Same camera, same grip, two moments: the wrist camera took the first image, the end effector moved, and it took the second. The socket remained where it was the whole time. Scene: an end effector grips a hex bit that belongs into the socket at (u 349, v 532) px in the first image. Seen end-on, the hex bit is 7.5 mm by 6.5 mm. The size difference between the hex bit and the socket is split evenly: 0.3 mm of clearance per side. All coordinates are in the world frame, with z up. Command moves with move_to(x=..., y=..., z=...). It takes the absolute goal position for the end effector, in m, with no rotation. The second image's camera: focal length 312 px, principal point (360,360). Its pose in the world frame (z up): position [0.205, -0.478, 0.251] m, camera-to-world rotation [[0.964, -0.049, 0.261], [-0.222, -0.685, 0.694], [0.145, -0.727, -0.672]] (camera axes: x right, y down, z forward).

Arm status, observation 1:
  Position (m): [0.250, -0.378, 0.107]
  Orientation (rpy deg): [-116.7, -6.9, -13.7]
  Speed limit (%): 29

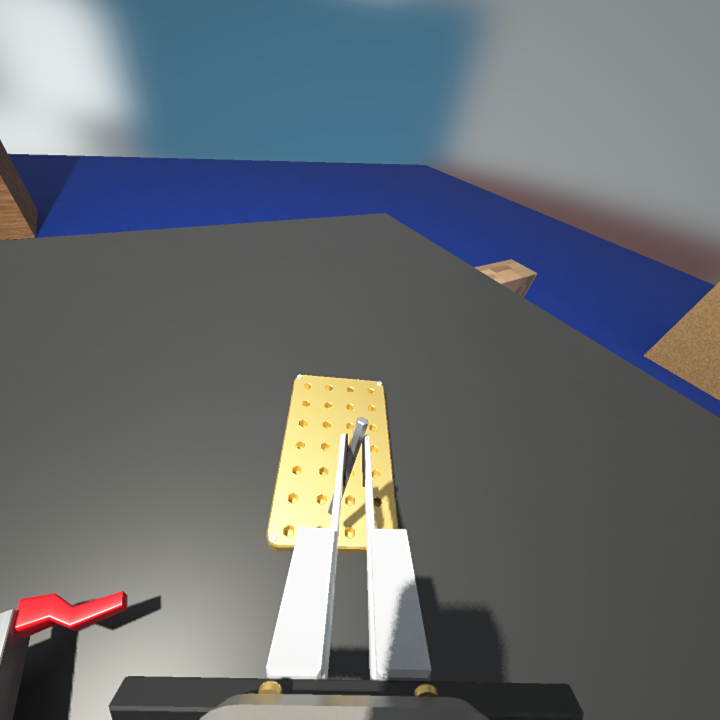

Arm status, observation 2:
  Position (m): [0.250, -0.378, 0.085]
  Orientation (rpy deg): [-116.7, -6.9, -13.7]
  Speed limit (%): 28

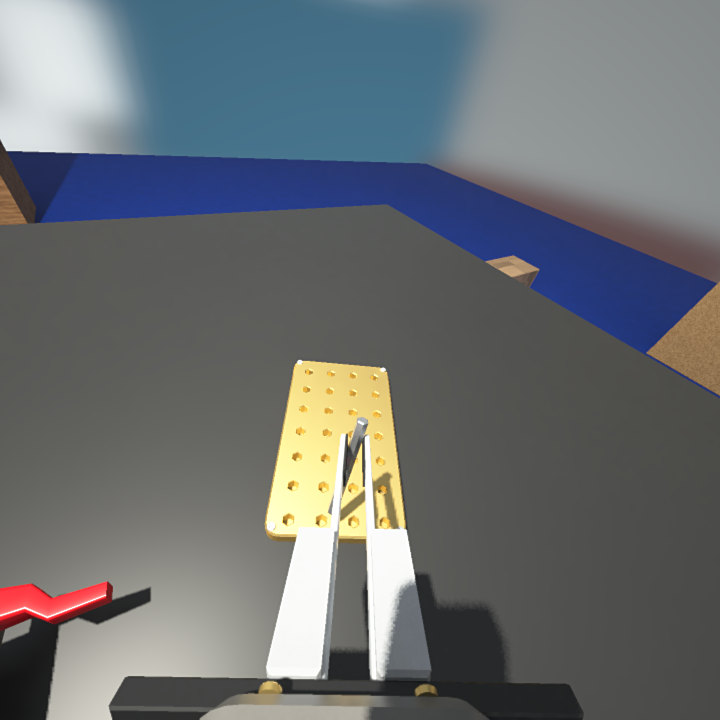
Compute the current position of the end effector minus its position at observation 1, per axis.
[0.000, 0.000, -0.022]
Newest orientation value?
[-116.7, -6.9, -13.7]
